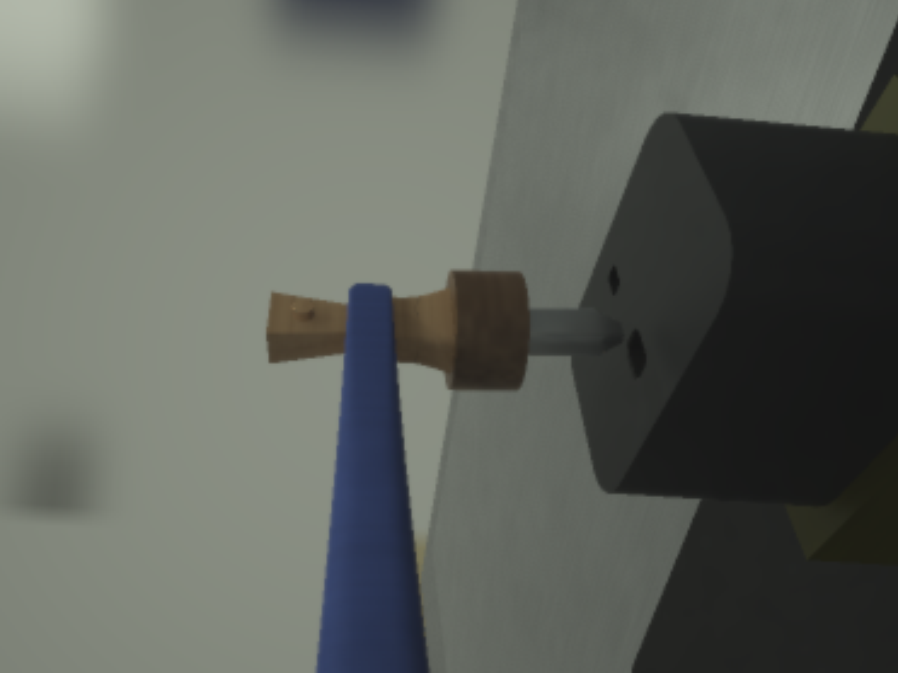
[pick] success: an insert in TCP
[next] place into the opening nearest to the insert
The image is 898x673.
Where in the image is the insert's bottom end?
(620, 332)
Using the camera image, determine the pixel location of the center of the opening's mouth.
(636, 354)
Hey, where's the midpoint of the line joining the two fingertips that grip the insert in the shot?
(369, 309)
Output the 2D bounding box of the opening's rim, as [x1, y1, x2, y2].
[627, 330, 645, 378]
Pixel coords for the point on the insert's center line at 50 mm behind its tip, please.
(319, 328)
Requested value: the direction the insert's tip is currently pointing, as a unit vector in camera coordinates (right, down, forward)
[1.00, 0.01, 0.02]
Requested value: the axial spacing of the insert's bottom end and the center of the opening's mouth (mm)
3.9 mm
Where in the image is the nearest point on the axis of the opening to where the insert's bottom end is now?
(613, 352)
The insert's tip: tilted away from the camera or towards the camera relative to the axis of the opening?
Towards
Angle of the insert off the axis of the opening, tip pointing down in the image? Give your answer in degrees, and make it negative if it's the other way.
-3.5
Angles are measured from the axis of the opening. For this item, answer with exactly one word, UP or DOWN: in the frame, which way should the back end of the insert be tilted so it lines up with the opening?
UP
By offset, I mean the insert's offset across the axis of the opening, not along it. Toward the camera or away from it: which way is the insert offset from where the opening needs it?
Toward
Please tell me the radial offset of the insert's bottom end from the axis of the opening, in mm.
4.1 mm
